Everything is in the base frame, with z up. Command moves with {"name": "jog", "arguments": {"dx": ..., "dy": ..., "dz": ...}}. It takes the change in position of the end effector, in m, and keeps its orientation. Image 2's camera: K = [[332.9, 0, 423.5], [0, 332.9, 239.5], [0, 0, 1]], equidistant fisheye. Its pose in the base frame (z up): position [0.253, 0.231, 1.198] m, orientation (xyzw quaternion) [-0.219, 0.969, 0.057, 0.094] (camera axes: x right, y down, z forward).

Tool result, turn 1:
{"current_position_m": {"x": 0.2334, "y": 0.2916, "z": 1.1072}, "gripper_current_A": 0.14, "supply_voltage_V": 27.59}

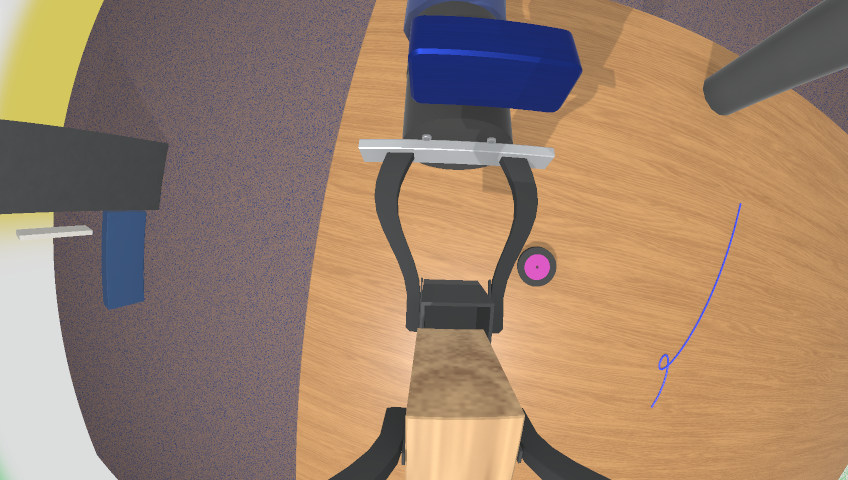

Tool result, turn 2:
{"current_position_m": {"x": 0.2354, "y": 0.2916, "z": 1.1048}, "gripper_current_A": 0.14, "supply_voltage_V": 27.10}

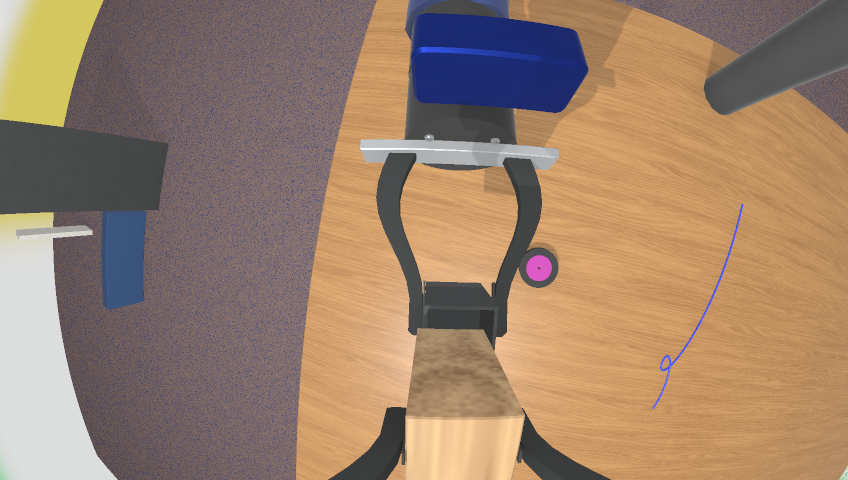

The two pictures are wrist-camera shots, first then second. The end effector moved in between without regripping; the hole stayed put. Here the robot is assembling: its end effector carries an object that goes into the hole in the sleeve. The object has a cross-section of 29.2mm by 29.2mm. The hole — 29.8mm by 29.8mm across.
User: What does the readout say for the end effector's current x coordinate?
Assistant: 0.2354 m
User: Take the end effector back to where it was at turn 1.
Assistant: {"name": "jog", "arguments": {"dx": -0.0020, "dy": 0.0000, "dz": 0.0024}}
